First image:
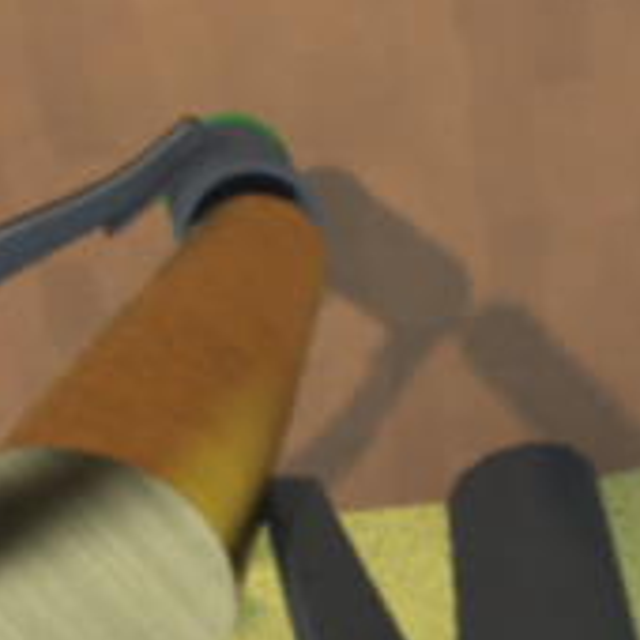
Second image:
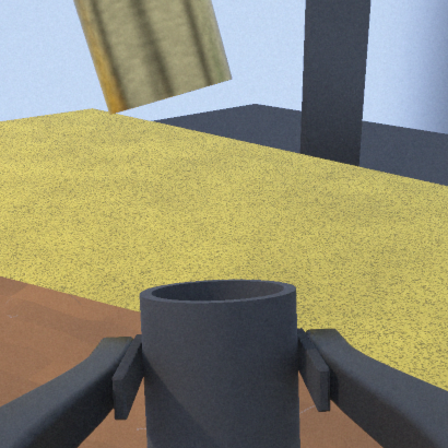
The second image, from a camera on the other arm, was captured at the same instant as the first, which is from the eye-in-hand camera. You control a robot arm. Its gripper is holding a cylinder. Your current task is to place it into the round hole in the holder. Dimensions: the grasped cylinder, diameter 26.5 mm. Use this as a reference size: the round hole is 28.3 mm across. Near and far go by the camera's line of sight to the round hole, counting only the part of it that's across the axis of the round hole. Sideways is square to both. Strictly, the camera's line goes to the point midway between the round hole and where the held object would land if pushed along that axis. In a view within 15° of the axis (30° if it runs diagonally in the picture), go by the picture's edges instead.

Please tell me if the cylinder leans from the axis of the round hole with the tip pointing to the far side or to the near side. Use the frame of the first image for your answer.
far side
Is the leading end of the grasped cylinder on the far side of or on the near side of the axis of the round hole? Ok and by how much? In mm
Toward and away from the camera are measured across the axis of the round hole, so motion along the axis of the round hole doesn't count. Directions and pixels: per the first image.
8 mm to the near side
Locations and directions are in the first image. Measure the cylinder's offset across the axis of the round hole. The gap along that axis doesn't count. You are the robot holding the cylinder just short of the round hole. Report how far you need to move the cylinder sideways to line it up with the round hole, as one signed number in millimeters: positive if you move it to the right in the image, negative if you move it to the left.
+2 mm
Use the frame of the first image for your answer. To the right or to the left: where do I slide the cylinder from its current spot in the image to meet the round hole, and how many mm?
To the right, 2 mm
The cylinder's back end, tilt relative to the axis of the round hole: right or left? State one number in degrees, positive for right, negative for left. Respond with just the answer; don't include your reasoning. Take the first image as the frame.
-13
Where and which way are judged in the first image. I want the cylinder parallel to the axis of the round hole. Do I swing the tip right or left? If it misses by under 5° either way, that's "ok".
left
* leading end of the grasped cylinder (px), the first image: [255, 266]
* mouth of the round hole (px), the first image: [250, 232]
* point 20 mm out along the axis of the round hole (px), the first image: [263, 262]
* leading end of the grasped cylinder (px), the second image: [171, 97]
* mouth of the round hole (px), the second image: [217, 289]
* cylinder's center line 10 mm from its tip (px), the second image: [156, 48]
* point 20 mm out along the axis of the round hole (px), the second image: [214, 195]
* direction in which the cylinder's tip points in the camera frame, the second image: [0.27, 0.93, 0.26]
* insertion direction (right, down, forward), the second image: [0.04, 0.99, 0.10]
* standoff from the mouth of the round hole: 41 mm
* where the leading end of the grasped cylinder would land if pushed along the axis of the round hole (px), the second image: [179, 290]
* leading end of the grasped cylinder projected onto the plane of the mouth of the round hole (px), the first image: [229, 204]
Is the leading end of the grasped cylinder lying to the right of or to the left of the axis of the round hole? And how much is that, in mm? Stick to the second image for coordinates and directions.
8 mm left
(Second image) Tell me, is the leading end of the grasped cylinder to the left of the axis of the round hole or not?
yes
